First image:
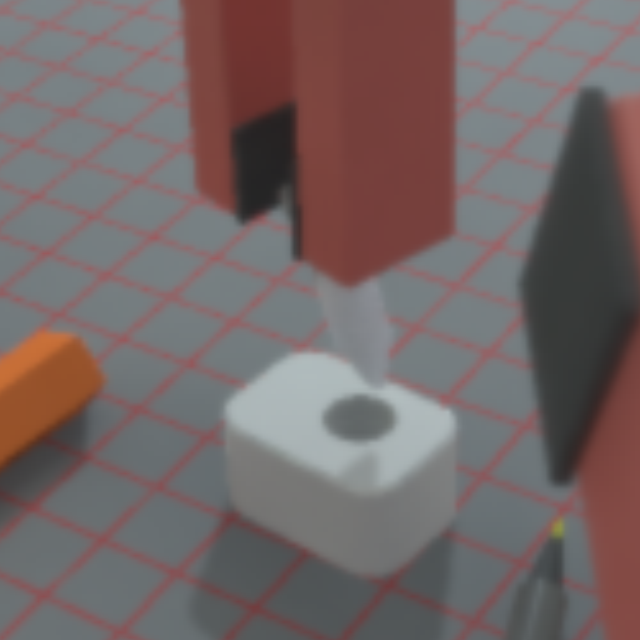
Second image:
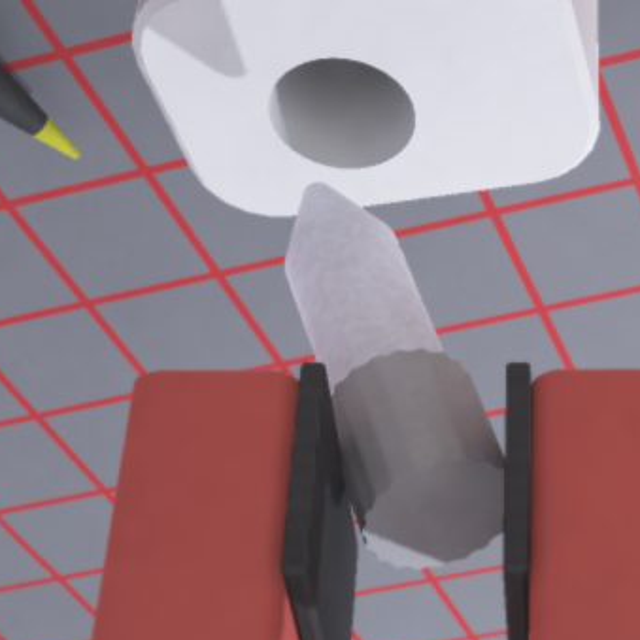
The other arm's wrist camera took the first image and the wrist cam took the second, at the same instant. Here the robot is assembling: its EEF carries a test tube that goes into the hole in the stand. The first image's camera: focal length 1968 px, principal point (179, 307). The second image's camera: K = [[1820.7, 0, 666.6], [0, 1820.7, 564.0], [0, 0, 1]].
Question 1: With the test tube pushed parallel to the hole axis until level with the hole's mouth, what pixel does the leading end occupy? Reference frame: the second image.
(322, 138)

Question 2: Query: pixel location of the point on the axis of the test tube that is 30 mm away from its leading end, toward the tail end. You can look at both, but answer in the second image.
(417, 453)

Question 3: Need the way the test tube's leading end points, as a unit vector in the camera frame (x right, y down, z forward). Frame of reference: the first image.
[0.31, 0.88, 0.37]

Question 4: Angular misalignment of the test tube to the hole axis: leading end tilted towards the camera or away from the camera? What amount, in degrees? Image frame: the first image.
Towards, 12°

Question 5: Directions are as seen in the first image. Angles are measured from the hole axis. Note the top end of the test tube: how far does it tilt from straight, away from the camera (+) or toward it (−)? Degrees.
12°

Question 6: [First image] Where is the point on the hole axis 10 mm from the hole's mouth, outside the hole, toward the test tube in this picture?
(358, 370)

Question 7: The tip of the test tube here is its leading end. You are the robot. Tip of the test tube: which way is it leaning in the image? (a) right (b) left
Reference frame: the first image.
a

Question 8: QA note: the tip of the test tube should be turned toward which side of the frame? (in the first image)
Left

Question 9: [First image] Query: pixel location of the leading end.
(378, 386)

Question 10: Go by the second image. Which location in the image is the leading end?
(316, 192)

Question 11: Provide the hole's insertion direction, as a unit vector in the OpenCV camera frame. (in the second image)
[-0.03, -0.83, 0.56]

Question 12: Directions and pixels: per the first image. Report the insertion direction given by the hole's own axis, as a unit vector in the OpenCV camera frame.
[0.08, 0.81, 0.59]

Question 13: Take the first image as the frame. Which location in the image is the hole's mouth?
(359, 418)

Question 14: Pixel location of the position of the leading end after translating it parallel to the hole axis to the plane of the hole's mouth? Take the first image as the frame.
(379, 417)

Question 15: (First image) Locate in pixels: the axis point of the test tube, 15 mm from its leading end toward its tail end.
(352, 304)

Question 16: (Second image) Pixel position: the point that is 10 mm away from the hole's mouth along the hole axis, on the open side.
(333, 201)

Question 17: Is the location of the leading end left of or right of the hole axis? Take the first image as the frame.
Right

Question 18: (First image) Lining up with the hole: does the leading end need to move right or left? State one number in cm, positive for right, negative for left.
-0.32

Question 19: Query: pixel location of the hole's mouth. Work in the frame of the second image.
(342, 115)
